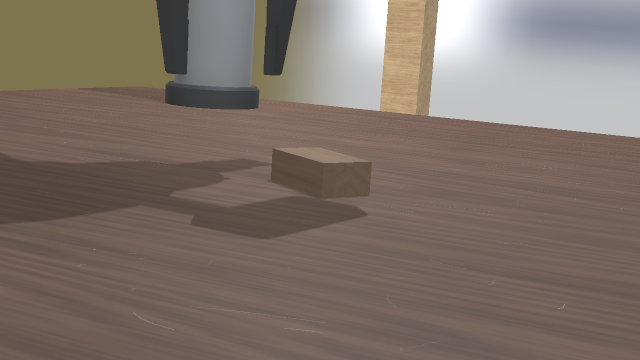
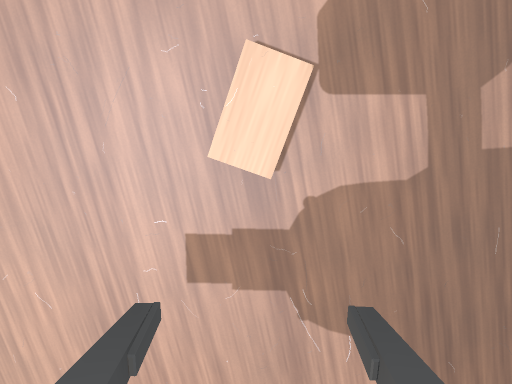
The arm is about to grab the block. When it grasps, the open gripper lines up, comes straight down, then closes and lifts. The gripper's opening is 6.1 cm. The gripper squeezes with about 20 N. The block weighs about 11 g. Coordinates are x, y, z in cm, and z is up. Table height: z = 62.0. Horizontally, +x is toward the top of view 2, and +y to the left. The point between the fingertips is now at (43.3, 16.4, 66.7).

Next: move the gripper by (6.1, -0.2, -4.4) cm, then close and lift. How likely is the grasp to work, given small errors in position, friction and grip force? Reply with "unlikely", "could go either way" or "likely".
likely

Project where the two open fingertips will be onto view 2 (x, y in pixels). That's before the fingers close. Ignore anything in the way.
(185, 115) and (335, 118)

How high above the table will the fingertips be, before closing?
0.3 cm

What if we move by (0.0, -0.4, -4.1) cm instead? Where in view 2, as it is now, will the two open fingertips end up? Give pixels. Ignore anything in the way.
(195, 257) and (334, 259)

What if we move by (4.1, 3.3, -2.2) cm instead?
(76, 174) and (246, 177)

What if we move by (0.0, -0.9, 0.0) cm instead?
(187, 310) and (373, 313)
